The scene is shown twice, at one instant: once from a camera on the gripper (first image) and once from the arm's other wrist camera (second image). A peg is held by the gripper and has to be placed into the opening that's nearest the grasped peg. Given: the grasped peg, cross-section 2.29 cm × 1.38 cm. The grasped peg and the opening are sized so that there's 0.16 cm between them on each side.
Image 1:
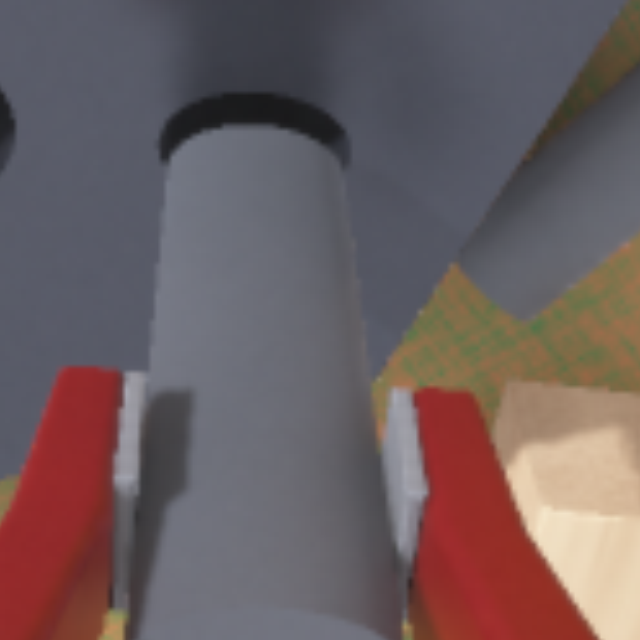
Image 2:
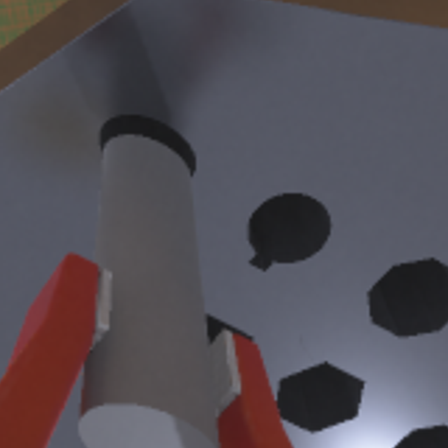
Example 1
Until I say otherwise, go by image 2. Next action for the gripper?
It's lined up and straight, so guide it straight in.
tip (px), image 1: x=255, y=173
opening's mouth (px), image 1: x=255, y=149
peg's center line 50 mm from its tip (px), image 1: x=260, y=405
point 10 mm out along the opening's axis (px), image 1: x=255, y=184
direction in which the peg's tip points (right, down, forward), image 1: [-0.01, -0.45, 0.89]
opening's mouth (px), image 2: x=148, y=151
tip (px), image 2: x=147, y=166
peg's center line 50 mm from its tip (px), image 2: x=149, y=297
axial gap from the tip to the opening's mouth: 7 mm
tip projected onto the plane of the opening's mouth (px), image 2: x=147, y=152
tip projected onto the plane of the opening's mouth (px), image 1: x=255, y=147
